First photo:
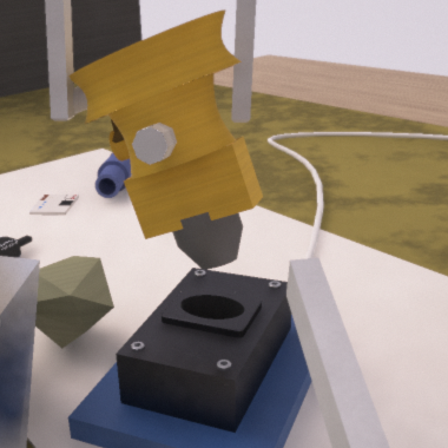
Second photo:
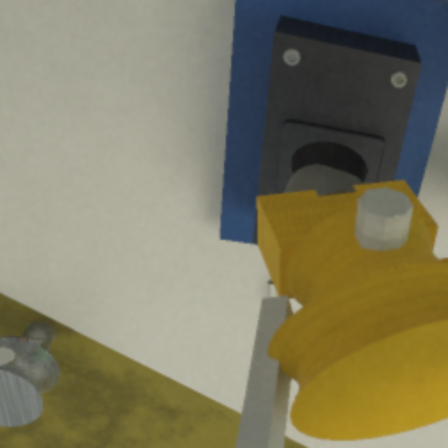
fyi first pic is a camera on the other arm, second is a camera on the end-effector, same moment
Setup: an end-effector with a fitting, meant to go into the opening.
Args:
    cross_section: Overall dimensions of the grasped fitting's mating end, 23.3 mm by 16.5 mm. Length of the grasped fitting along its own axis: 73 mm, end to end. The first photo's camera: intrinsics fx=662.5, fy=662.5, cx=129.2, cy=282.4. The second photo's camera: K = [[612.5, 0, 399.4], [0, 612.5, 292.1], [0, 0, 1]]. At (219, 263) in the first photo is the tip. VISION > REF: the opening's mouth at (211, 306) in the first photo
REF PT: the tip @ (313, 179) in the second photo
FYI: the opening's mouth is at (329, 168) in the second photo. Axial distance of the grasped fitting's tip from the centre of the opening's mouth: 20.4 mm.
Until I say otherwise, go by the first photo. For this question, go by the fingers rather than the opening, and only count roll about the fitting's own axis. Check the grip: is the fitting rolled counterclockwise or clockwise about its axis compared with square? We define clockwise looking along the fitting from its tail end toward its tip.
Clockwise
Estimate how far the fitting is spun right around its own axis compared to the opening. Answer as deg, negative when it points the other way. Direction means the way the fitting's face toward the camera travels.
7
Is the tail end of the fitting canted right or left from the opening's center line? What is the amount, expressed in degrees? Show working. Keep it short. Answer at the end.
Tip at (219, 263)
50 mm back along its center line: (168, 118)
If it were straight, that would be at (217, 113)
The difference has a component of 49.6 px left
At about 3.26 px/mm, that's 49.6 / 3.26 = 15.2 mm
Its tail end leans asin(15.2 / 50) = 18° that way, so its tip points right
Answer: Left, 18 deg
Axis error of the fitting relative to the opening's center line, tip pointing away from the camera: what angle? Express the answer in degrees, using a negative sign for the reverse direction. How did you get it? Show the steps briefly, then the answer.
If it were straight, the fitting would be seen about 64° from end-on
It's seen about 76° from end-on
Its tail end leans 76 - 64 = 12° away from the camera, so its tip points toward the camera
Answer: -12
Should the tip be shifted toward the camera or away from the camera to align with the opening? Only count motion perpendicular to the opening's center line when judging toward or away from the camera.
Away
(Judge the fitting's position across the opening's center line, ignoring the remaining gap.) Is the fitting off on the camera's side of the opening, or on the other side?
the camera's side
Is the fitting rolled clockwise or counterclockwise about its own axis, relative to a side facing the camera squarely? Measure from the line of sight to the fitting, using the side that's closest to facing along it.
Clockwise
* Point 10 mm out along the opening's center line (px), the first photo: (211, 281)
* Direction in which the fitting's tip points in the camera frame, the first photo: [0.35, 0.91, 0.22]
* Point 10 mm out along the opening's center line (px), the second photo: (328, 182)
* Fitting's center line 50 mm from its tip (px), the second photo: (382, 300)
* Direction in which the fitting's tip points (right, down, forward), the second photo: [-0.39, -0.65, 0.65]
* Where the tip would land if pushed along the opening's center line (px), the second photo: (316, 149)
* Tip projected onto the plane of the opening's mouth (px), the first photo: (219, 315)
